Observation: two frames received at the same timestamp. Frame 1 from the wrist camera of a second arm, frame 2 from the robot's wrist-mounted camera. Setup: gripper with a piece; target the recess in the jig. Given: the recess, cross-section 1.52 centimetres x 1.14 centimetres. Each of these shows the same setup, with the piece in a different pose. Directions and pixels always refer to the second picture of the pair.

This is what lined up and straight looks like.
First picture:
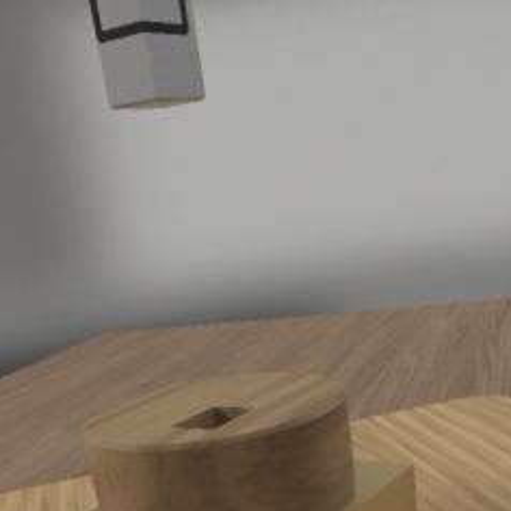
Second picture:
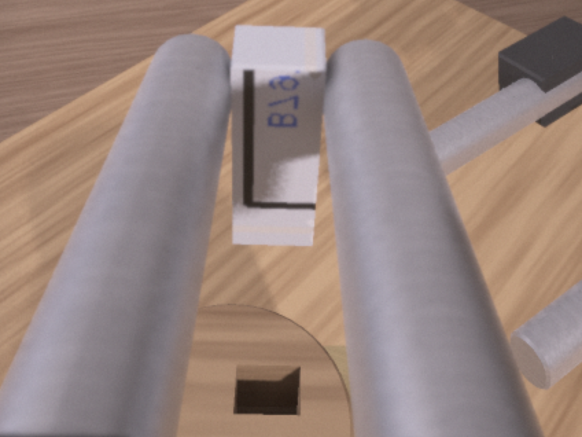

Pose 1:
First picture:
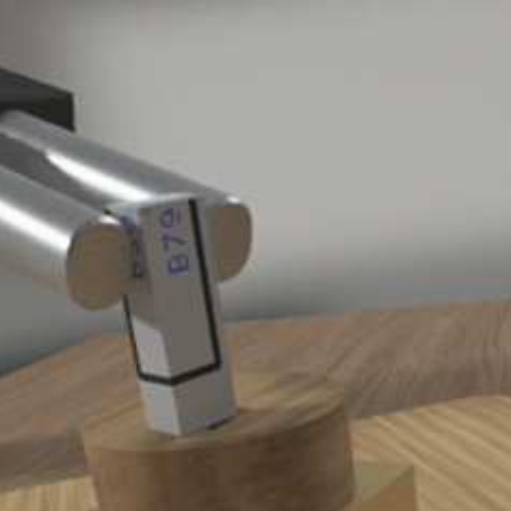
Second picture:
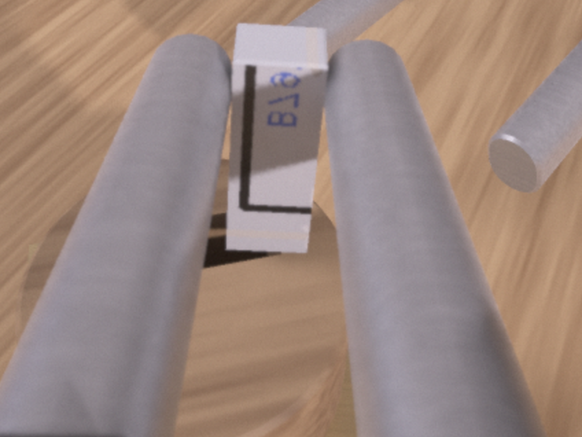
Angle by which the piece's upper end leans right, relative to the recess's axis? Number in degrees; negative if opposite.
2.0
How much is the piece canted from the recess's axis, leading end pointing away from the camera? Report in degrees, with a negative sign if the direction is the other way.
-2.8
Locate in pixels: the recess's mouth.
[234, 236]
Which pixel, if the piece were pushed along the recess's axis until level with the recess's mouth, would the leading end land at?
[267, 231]

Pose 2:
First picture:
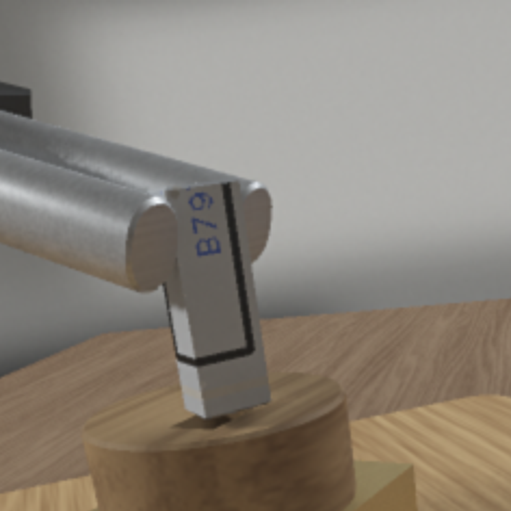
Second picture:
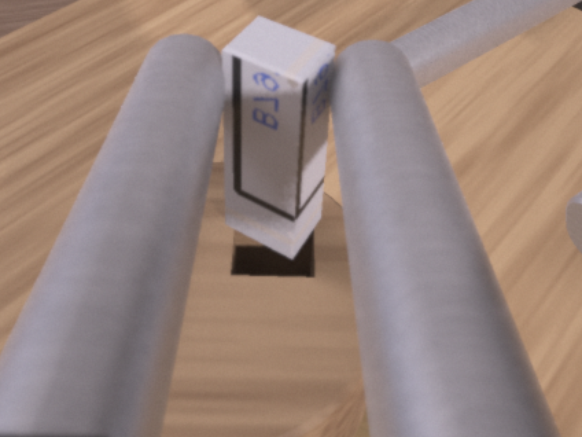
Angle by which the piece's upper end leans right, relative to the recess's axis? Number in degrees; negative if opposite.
0.0
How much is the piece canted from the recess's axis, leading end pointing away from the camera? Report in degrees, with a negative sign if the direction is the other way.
0.0
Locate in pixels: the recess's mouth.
[273, 249]
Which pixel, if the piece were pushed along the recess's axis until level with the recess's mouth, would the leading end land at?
[273, 230]
